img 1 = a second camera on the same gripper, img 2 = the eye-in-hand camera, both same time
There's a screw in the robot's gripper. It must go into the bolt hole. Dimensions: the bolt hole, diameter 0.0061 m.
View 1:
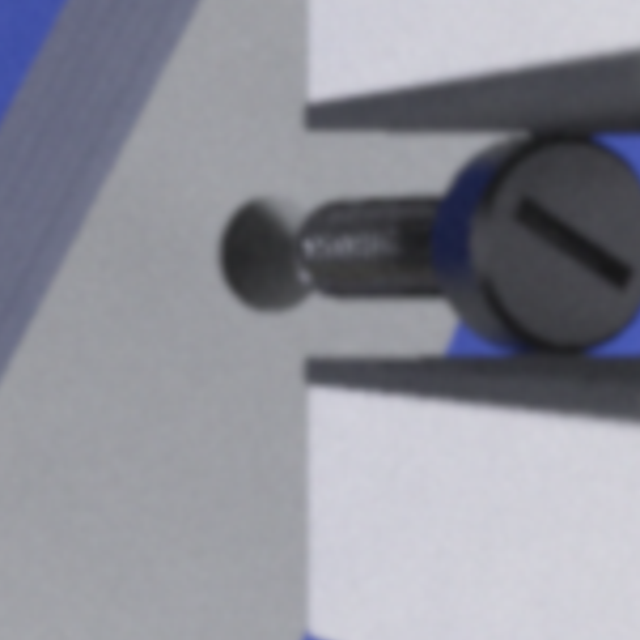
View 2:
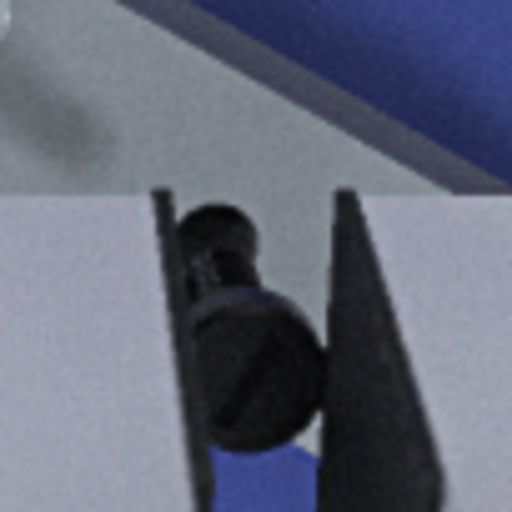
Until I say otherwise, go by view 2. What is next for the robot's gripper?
It's lined up and straight, so push it straight in.
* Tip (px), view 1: [336, 249]
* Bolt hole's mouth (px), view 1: [272, 254]
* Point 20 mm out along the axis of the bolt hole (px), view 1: [459, 251]
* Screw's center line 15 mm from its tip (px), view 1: [487, 246]
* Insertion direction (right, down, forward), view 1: [-0.45, 0.00, 0.89]
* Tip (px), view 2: [221, 280]
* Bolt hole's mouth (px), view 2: [215, 245]
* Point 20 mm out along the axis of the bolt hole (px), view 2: [239, 328]
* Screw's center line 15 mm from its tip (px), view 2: [239, 345]
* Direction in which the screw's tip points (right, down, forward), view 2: [0.01, -0.32, 0.95]
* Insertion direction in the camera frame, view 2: [0.00, -0.33, 0.95]
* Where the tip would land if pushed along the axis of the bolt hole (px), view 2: [212, 249]
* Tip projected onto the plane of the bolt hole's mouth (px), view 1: [267, 250]
